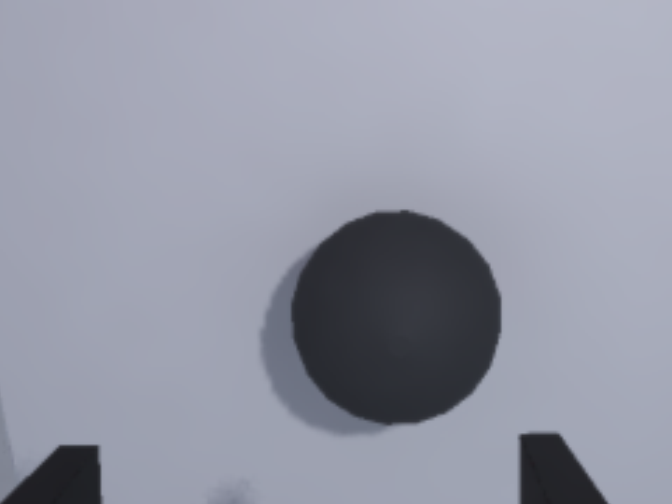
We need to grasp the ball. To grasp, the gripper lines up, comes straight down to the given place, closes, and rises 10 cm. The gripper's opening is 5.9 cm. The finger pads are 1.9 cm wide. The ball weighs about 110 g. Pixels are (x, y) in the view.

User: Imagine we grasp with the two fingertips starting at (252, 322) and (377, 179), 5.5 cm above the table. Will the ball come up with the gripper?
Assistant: No.
